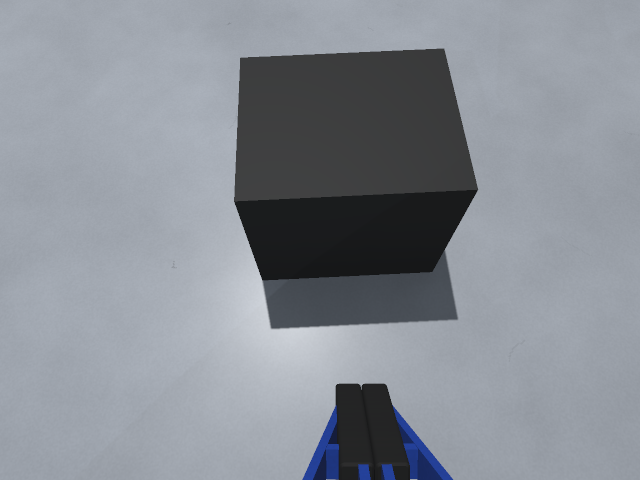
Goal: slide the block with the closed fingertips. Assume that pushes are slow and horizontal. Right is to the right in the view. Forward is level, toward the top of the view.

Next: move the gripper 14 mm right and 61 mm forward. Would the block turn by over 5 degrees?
Yes.

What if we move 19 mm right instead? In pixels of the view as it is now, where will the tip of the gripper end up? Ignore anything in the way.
[426, 396]
